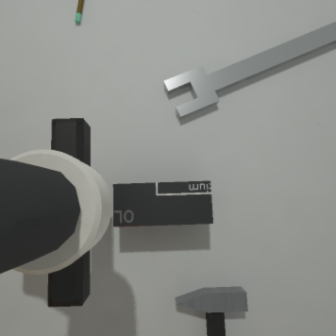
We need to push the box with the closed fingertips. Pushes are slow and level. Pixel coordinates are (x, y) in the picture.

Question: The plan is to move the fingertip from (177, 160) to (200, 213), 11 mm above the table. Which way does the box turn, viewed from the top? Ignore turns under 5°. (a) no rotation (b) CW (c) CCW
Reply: b
